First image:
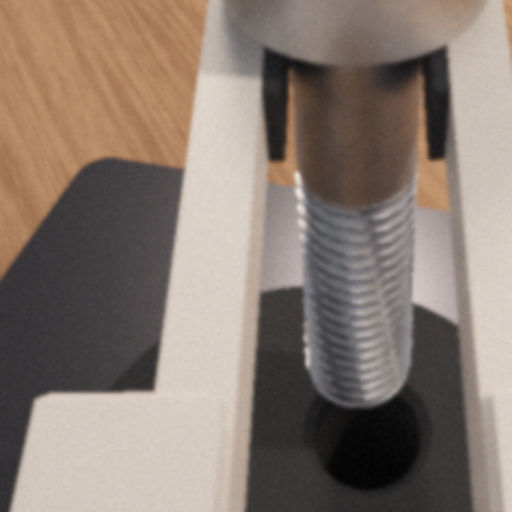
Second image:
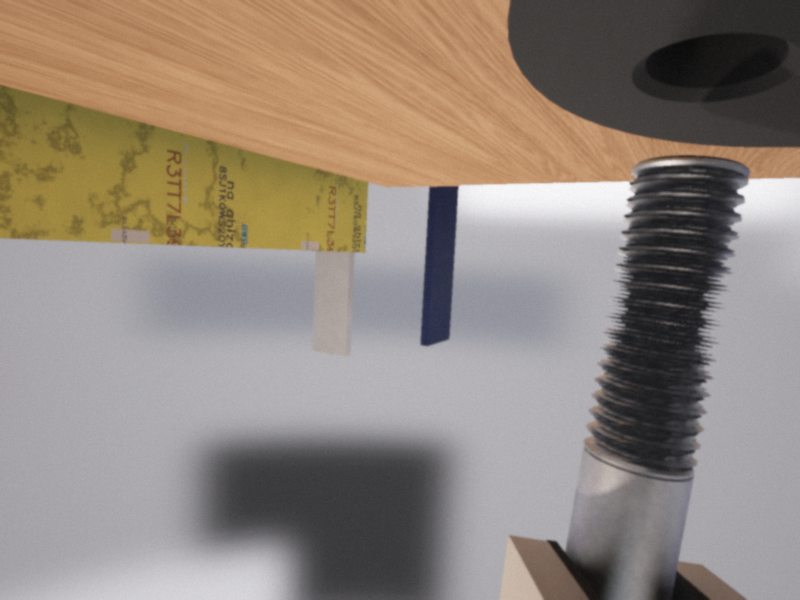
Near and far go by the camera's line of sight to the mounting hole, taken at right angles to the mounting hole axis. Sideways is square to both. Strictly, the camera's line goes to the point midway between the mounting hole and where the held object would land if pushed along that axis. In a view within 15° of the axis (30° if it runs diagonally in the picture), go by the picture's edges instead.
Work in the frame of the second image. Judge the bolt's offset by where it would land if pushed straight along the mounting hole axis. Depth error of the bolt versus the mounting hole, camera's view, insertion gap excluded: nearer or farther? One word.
farther

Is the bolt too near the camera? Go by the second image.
No

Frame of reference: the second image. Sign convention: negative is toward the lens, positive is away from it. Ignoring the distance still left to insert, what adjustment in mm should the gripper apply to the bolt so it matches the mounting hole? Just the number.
-6

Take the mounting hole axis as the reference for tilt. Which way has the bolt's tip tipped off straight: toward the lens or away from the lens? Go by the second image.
Toward the lens, by 2°.

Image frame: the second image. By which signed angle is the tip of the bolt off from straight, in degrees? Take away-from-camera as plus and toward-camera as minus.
-2°

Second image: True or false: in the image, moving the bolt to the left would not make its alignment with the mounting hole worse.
False
